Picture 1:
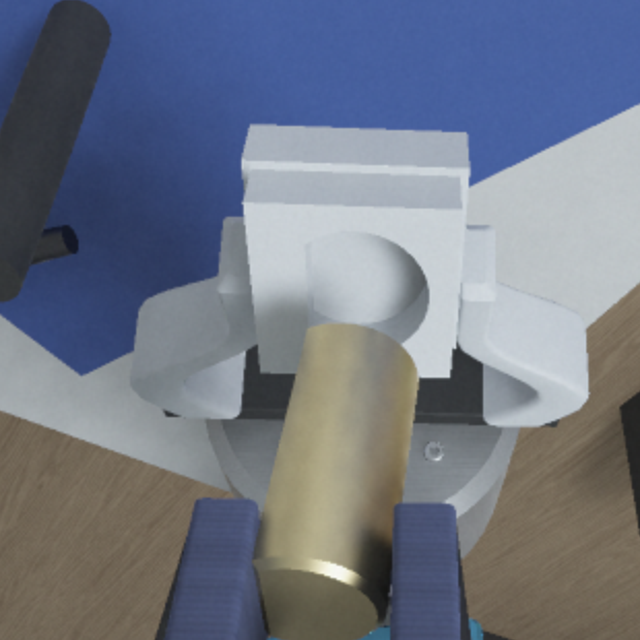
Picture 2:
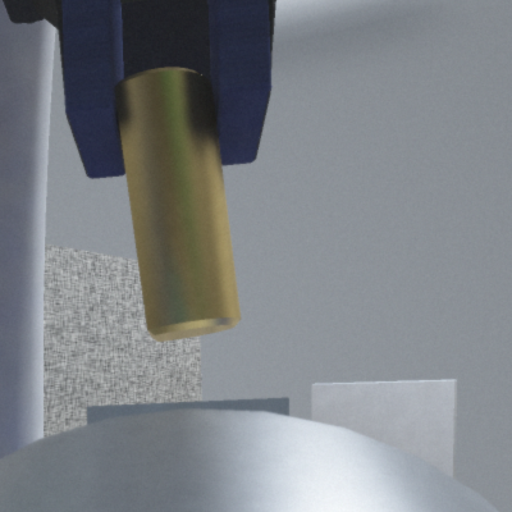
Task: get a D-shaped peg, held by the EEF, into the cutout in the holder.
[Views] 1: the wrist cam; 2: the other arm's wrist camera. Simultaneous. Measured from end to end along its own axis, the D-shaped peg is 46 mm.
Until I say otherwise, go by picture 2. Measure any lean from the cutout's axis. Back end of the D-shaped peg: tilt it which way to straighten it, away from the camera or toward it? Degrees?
Away from the camera, 7°
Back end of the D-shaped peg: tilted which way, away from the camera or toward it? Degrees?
Toward the camera, 7°
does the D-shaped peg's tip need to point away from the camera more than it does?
no
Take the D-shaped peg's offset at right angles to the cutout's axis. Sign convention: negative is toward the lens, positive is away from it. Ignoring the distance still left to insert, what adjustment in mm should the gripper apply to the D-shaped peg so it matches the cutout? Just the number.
4.0
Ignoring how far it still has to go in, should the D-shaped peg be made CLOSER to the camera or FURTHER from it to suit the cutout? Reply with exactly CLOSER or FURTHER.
FURTHER
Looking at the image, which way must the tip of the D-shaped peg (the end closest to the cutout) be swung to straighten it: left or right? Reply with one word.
left
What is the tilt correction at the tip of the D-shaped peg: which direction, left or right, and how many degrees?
Left, 6°
